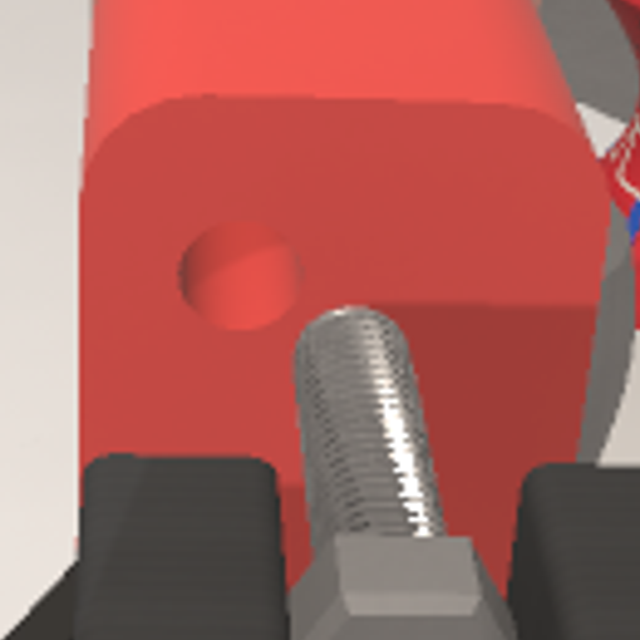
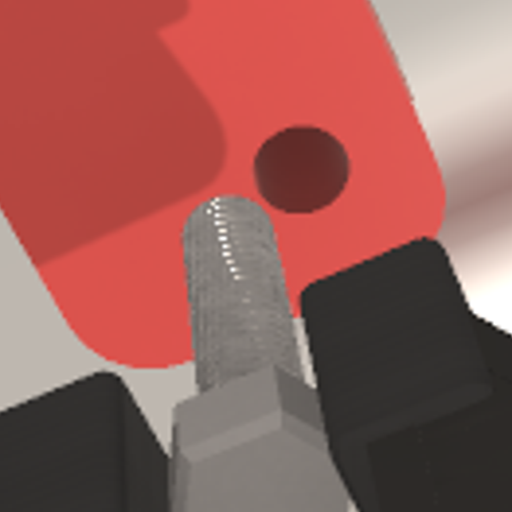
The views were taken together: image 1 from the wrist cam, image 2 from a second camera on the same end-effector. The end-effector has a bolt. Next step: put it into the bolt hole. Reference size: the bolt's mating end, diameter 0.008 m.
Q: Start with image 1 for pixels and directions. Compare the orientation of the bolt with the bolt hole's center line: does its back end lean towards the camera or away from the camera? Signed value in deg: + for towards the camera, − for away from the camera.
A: 1.6

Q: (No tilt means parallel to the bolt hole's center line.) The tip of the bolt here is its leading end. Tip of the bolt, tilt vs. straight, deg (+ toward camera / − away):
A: -1.6°

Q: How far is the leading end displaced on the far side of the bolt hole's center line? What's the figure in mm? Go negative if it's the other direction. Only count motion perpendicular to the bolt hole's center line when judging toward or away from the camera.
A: 2.3

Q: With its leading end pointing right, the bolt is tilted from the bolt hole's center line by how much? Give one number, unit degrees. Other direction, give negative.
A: -0.2

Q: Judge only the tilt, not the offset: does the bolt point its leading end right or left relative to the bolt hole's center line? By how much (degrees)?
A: 0.2° left
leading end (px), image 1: (350, 356)
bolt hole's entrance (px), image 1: (240, 276)
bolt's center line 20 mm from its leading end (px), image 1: (375, 520)
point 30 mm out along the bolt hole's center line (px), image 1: (256, 522)
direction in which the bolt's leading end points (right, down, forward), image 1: [0.04, -0.52, 0.85]
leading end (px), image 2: (227, 234)
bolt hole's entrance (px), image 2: (301, 170)
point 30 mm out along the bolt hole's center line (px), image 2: (341, 345)
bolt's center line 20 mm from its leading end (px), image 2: (247, 363)
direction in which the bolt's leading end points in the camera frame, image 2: [0.04, -0.52, 0.85]
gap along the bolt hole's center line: 8.5 mm
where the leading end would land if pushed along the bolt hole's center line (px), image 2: (221, 190)
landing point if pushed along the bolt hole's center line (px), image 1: (341, 294)
